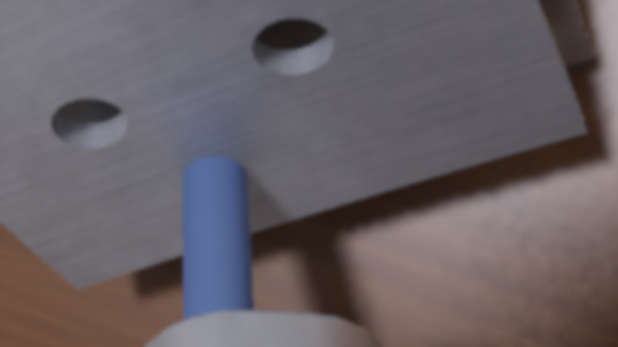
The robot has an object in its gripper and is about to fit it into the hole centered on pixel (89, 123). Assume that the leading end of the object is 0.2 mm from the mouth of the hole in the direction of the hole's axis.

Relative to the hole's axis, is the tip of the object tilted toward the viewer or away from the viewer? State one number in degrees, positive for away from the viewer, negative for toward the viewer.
-0.5
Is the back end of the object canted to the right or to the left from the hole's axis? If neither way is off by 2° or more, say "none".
none
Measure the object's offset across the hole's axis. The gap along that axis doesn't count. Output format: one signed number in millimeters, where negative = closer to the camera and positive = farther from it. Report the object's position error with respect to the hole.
5.8
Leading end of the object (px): (214, 177)
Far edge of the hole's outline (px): (91, 148)
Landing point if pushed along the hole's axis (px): (214, 175)
